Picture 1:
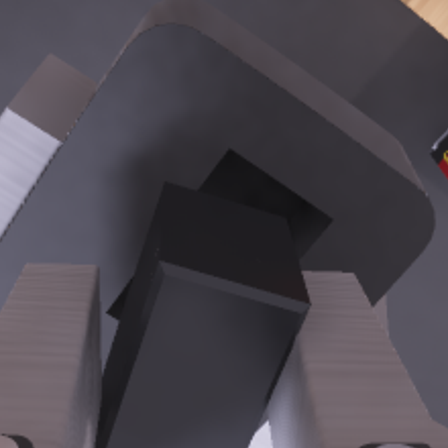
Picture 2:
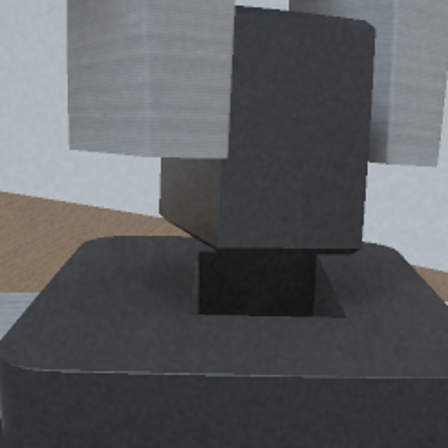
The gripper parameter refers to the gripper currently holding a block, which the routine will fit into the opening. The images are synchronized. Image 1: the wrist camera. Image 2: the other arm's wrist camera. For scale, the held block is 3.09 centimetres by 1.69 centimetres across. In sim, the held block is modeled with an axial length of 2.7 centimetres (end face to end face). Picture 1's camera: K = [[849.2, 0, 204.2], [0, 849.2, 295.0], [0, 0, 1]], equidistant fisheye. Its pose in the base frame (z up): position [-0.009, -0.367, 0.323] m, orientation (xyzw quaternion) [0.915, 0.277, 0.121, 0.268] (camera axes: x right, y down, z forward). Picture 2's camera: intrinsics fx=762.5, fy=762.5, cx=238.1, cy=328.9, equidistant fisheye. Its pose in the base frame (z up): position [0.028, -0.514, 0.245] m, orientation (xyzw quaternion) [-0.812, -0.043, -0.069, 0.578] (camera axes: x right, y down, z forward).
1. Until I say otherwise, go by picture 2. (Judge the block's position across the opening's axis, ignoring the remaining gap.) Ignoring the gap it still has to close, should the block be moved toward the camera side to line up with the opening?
No

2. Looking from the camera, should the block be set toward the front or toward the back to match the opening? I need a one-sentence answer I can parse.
It should be set toward the back.

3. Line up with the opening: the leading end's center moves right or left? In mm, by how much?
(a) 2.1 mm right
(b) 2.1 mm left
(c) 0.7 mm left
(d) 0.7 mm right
a

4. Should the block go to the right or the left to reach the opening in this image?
The right

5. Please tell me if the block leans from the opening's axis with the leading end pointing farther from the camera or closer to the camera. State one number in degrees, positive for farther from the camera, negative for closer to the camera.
-3.8

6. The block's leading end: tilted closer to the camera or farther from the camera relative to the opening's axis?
closer

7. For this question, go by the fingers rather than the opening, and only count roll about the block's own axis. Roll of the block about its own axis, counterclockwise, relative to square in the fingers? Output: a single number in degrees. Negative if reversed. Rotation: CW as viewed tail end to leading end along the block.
-15.8

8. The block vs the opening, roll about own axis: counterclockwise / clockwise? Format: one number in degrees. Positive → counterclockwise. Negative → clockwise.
16.6
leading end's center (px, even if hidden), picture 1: [190, 296]
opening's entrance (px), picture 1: [216, 267]
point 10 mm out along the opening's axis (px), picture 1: [214, 301]
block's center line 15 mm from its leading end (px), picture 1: [190, 351]
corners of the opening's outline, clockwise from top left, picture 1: [229, 148], [334, 219], [204, 372], [105, 313]
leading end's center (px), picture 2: [247, 235]
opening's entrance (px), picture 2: [262, 279]
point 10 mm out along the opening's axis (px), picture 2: [264, 205]
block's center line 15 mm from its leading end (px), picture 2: [253, 118]
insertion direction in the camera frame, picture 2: [-0.03, 0.95, 0.32]
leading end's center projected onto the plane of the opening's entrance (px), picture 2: [246, 285]
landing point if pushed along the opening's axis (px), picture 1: [192, 274]
